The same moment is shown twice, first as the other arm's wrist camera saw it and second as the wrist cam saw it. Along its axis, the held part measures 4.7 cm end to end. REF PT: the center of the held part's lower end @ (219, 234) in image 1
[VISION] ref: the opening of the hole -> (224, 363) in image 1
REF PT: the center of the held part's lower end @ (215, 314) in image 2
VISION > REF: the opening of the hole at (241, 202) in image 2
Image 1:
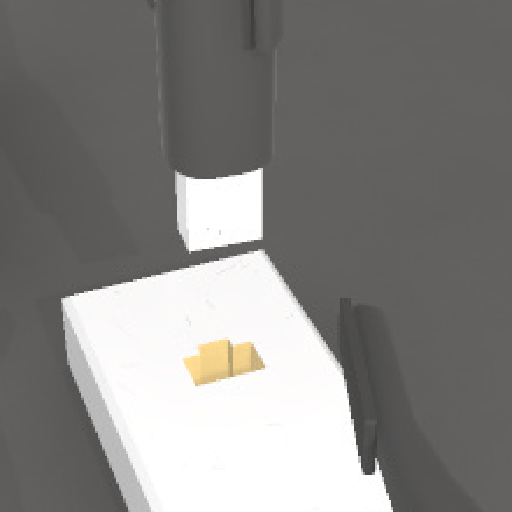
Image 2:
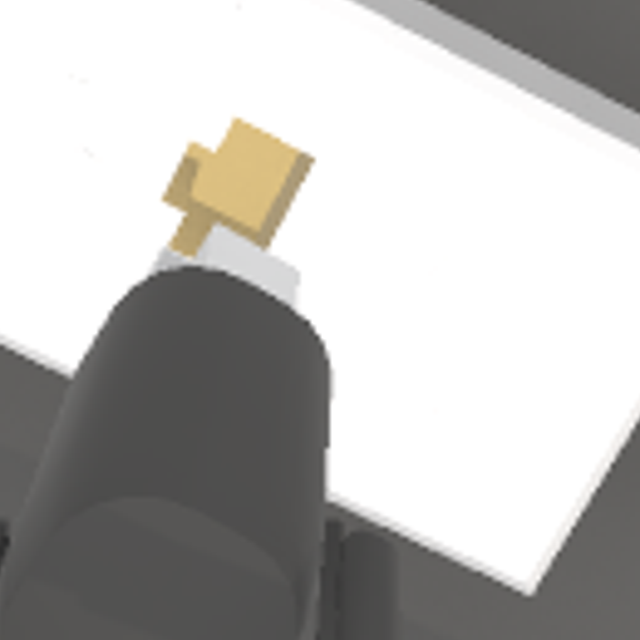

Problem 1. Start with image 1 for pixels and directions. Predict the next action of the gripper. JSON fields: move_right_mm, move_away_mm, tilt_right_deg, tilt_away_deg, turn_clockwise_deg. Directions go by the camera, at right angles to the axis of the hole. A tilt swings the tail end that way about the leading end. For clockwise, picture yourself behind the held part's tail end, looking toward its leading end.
{"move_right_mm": 0.0, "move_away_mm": 0.0, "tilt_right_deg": -1, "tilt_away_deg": 0, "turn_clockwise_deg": -4}
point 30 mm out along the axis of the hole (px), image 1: (218, 214)
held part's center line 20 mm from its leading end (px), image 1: (217, 123)
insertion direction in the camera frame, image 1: [0.03, 0.83, 0.55]
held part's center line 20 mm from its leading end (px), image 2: (192, 425)
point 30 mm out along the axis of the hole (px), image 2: (212, 333)
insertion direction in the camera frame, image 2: [0.00, -0.35, 0.94]
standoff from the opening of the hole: 26 mm
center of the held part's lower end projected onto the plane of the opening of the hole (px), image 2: (240, 202)
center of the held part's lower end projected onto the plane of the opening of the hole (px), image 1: (223, 363)
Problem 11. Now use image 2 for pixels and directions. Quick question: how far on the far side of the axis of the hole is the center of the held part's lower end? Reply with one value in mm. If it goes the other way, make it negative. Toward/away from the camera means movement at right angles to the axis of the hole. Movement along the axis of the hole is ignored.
0
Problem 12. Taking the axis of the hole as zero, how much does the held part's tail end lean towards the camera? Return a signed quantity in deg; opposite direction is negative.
1
